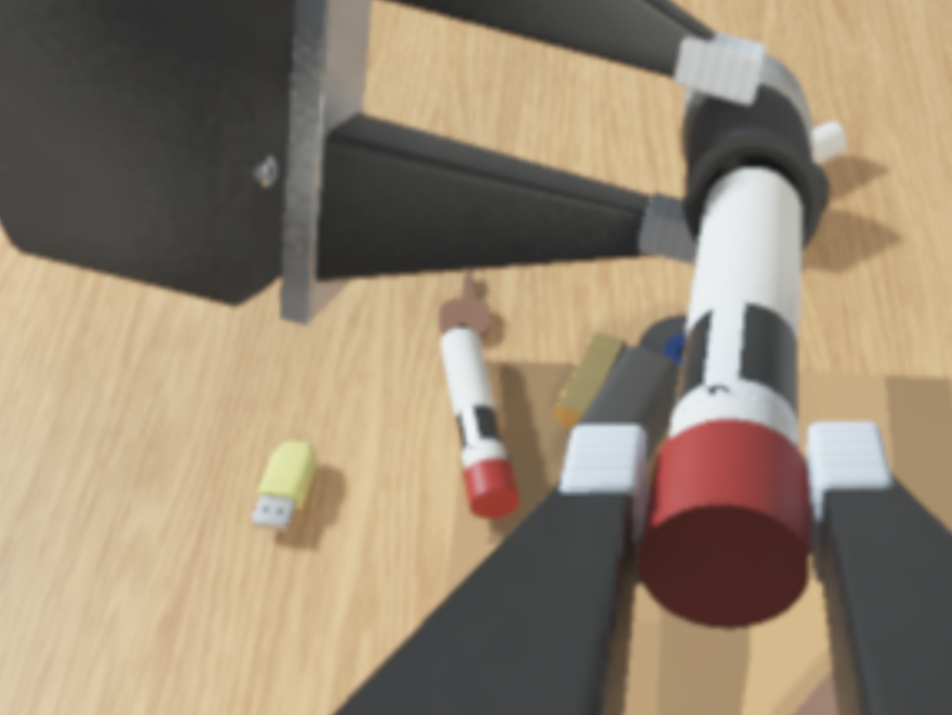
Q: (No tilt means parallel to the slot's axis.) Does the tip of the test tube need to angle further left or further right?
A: Further left
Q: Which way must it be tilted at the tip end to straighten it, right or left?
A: left
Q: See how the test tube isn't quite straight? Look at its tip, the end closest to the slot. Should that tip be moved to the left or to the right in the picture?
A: Left
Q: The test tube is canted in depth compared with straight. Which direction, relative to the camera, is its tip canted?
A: Toward the camera
